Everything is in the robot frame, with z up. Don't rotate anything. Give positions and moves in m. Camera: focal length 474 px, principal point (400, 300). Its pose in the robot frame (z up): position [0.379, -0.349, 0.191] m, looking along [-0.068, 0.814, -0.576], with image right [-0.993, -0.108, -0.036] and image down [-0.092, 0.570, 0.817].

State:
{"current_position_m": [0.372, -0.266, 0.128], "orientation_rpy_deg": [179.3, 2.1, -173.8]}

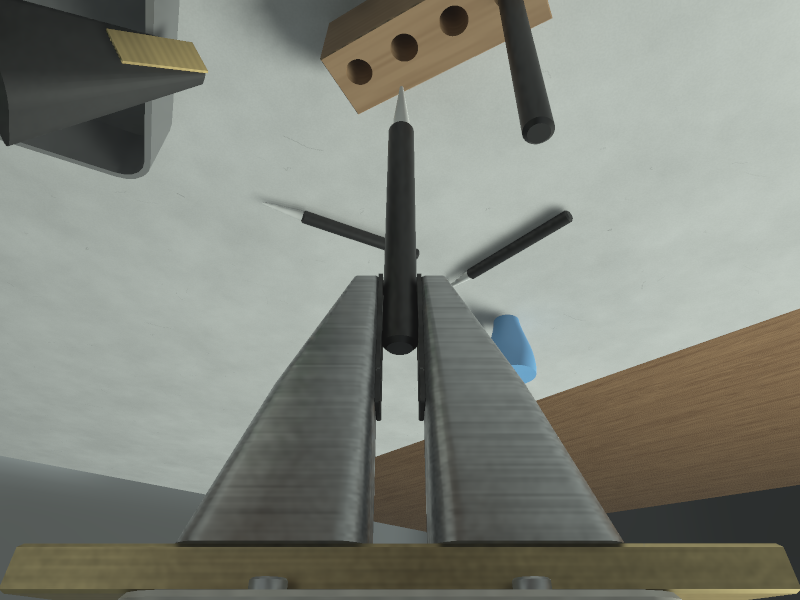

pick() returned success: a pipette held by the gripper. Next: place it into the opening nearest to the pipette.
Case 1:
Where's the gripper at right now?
[0.372, -0.266, 0.128]
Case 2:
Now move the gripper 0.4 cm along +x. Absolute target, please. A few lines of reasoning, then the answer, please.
Now at [0.372, -0.266, 0.128]
Move by [0.004, 0.000, 0.000]
x: 0.372 + 0.004 = 0.376
y: -0.266 + 0.000 = -0.266
z: 0.128 + 0.000 = 0.128
Final answer: [0.376, -0.266, 0.128]
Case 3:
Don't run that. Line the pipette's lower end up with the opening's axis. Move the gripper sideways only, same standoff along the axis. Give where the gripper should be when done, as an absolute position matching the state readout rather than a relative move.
[0.372, -0.266, 0.128]
